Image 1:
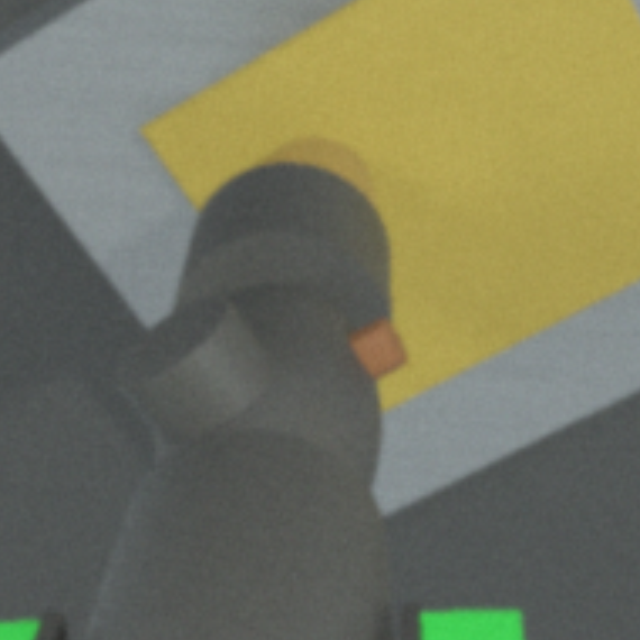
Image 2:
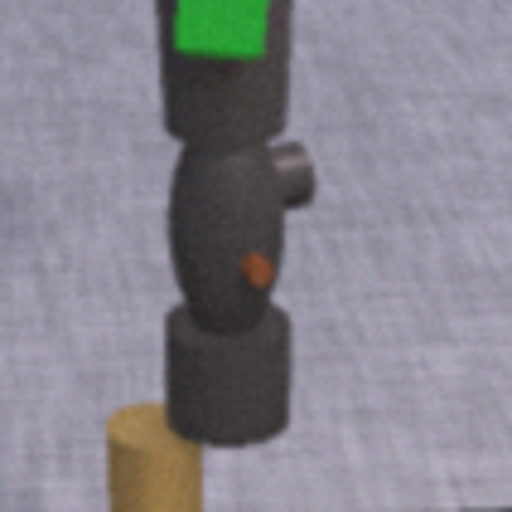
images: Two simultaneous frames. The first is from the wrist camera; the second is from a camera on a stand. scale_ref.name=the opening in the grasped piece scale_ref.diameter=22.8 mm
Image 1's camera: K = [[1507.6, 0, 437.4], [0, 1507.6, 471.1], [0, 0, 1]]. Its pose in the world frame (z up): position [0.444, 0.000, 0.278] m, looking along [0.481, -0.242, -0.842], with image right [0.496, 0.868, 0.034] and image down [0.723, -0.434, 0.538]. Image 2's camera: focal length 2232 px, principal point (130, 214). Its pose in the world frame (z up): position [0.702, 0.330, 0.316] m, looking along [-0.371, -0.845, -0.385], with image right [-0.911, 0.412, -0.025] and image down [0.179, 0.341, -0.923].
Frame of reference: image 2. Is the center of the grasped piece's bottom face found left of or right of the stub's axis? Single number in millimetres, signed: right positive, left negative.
16.1
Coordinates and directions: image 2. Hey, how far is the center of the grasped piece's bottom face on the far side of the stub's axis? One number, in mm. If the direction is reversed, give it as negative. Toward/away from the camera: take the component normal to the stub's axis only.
-0.9
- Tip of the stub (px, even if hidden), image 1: (300, 355)
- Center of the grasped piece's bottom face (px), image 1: (291, 256)
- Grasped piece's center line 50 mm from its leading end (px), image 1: (267, 449)
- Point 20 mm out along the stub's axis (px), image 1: (293, 427)
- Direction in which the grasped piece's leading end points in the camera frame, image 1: [-0.03, -0.54, 0.84]
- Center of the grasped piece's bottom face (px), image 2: (228, 419)
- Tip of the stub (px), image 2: (153, 424)
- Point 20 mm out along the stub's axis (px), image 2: (151, 340)
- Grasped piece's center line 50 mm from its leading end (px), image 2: (226, 203)
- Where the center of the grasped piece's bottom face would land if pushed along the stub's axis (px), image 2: (228, 425)
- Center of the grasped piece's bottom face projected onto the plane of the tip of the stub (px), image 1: (291, 251)
